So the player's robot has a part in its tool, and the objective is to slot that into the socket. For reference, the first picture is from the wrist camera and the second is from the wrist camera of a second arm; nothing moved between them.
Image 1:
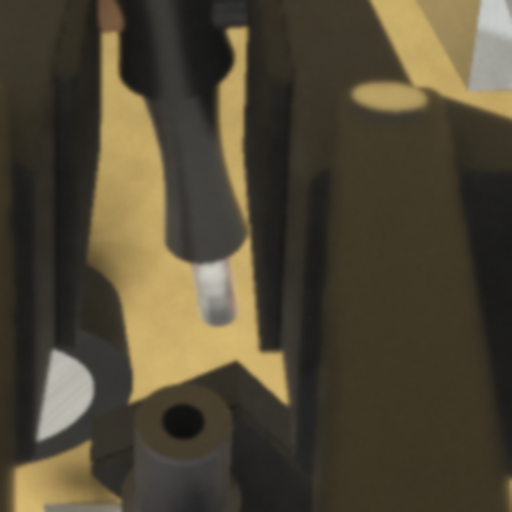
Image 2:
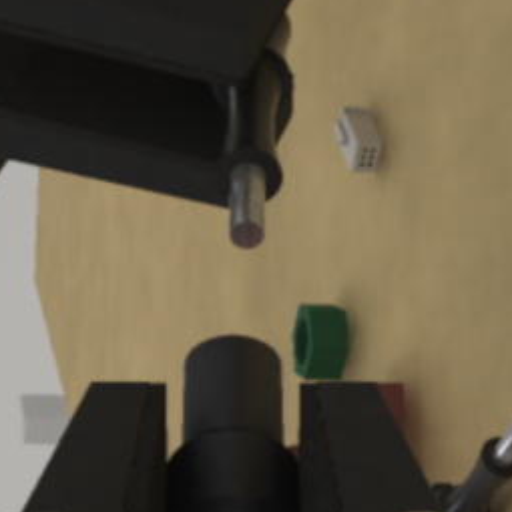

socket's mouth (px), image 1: (183, 421)
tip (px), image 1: (219, 312)
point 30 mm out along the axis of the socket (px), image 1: (189, 235)
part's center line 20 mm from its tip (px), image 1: (195, 174)
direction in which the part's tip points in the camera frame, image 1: [0.13, 0.80, 0.59]
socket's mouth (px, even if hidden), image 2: (232, 364)
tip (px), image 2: (246, 235)
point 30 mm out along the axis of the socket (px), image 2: (232, 178)
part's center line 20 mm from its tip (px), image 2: (249, 140)
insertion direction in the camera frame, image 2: [0.00, 0.79, -0.61]
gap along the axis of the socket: 16.6 mm
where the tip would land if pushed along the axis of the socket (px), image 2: (247, 344)
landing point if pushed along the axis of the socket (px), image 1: (214, 410)

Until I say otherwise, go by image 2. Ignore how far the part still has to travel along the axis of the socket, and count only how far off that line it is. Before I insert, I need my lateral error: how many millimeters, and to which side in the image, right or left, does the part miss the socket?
1.6 mm, right

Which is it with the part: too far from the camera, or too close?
Too close to the camera, 3.4 mm.

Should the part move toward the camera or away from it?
away

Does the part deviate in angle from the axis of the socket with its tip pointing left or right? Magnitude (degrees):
1° left

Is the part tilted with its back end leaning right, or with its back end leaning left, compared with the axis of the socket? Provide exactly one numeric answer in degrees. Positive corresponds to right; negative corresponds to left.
1

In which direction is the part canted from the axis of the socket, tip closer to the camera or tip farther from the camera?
closer

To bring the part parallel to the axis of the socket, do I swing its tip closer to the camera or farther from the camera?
farther
